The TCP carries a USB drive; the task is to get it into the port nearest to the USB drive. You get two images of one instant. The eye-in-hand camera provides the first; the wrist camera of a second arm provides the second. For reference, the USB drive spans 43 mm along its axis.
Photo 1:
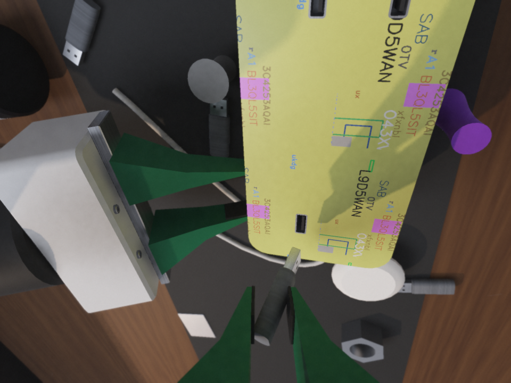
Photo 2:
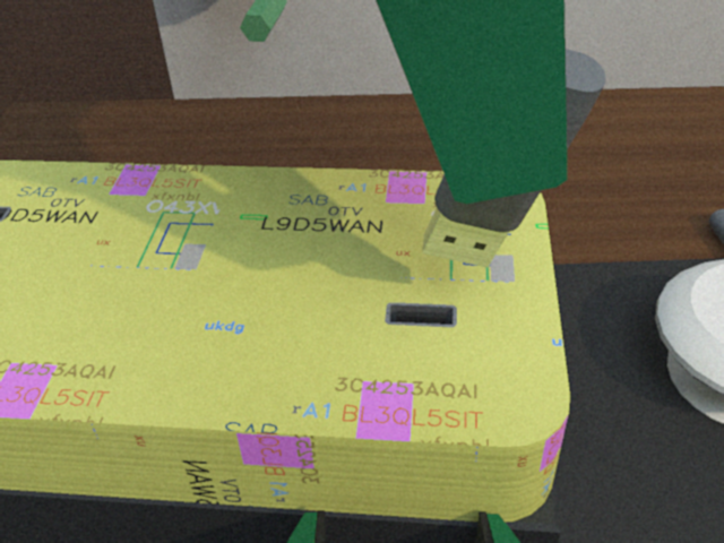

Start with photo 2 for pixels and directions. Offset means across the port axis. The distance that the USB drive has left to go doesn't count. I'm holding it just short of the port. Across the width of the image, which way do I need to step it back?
To the left.

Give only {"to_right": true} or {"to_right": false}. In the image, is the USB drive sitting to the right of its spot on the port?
{"to_right": true}

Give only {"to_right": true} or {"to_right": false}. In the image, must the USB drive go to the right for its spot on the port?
{"to_right": false}

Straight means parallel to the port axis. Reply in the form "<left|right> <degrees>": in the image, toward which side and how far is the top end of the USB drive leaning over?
right 15

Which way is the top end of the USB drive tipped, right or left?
It's tipped right.

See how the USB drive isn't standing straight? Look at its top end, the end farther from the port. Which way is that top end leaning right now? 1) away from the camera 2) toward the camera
2

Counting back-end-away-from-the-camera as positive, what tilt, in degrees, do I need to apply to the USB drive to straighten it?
14 degrees
